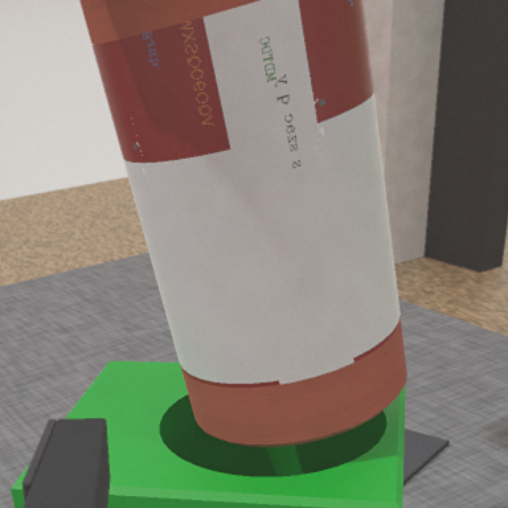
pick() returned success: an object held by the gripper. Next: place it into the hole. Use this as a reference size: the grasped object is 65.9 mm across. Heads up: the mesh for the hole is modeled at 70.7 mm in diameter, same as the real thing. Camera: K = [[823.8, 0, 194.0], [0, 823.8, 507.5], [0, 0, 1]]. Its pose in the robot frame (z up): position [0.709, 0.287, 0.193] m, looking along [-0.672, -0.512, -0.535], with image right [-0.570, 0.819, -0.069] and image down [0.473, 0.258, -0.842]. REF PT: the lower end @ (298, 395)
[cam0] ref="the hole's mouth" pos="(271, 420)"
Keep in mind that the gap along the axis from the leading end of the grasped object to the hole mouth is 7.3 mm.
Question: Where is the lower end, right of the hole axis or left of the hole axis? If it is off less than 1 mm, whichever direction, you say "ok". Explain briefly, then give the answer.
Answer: Lower end at (298, 395), hole at (271, 420)
Gap along the axis ≈ 7.3 mm
Pushed straight in, it lands at (298, 416)
Its miss has a component of 27.4 px right
Scale that way ≈ 3.2 px/mm
Offset = 27.4 / 3.2 = 8.6 mm
=> Right
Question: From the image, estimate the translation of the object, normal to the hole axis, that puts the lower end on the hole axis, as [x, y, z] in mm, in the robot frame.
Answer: [6.1, -6.4, 0.0]
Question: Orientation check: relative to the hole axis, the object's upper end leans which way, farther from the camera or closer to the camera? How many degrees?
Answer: Closer, 1 degree
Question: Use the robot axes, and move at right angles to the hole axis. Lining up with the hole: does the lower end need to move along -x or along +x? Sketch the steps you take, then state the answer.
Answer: Move right ≈ -8.6 mm, along [-0.50, 0.87, 0.00]
Move farther from the camera ≈ -2.1 mm, along [-0.87, -0.50, 0.00]
x: -8.6 × -0.5 + -2.1 × -0.87 = 6.1 mm
=> +x
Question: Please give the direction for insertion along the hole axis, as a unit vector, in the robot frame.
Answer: [0.00, 0.00, -1.00]
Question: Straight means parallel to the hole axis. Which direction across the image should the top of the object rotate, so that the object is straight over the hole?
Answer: Right
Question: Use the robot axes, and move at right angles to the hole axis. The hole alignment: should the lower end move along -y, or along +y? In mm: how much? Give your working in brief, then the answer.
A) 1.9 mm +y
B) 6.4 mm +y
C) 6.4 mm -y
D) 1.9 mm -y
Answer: Move right ≈ -8.6 mm, along [-0.50, 0.87, 0.00]
Move farther from the camera ≈ -2.1 mm, along [-0.87, -0.50, 0.00]
y: -8.6 × 0.87 + -2.1 × -0.5 = -6.4 mm
=> C
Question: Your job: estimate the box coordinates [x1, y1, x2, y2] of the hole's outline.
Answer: [160, 374, 386, 477]
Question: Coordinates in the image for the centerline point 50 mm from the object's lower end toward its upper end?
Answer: (267, 235)
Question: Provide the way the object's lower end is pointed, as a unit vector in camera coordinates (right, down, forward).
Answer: [0.24, 0.82, 0.52]
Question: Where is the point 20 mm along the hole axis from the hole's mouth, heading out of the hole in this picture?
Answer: (270, 360)
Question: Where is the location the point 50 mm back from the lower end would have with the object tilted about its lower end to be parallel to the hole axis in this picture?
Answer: (298, 230)
